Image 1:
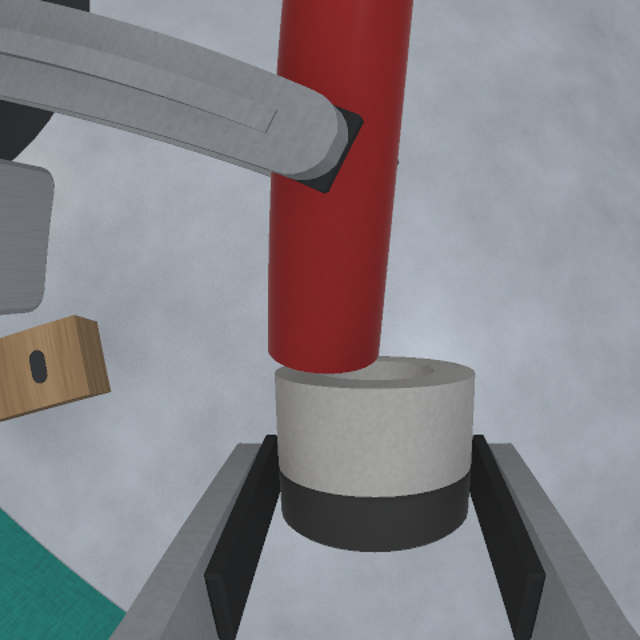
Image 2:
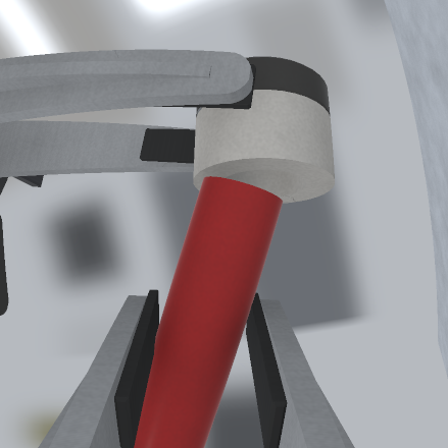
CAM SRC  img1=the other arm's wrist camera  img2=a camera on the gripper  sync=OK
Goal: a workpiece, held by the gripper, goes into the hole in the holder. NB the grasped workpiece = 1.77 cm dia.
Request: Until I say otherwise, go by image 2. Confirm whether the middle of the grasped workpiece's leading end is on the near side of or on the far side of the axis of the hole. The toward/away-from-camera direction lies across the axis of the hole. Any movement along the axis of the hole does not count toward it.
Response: Near side
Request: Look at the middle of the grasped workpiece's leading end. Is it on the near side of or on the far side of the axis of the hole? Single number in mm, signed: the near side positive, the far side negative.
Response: 7.7
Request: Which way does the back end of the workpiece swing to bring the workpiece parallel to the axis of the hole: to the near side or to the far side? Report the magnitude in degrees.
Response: 7° to the near side
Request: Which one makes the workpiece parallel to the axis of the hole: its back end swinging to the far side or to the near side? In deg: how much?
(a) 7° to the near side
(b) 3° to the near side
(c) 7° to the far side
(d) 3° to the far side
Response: a
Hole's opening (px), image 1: (374, 369)
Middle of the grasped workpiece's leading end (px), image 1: (323, 348)
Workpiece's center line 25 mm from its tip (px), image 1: (332, 190)
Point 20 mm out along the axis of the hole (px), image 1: (374, 248)
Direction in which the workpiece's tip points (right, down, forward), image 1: [-0.08, 0.86, 0.50]
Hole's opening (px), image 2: (264, 184)
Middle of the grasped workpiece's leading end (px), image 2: (243, 190)
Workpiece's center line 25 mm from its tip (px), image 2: (209, 302)
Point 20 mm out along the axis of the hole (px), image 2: (263, 269)
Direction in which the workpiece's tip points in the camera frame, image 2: [0.29, -0.96, -0.02]
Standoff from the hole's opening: 4.0 mm
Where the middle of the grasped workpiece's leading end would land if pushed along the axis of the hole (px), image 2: (243, 173)
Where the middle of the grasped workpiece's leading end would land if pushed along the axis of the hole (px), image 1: (323, 373)
